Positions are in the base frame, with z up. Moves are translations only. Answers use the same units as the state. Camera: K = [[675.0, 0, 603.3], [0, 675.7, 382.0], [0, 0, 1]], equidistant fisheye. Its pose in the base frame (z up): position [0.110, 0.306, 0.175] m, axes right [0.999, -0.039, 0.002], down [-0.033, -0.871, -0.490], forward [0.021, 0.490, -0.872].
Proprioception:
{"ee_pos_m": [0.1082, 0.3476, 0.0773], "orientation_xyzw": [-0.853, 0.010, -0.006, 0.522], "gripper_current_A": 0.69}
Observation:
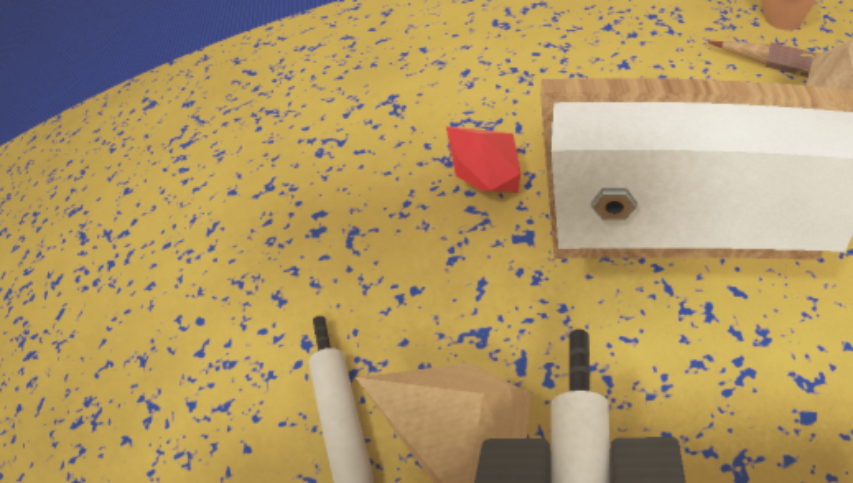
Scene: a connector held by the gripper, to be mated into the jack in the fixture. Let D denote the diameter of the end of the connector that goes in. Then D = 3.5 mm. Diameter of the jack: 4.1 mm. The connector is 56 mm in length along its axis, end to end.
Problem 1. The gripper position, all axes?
[0.1082, 0.3476, 0.0773]
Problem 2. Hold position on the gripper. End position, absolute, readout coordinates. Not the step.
[0.1082, 0.3476, 0.0773]
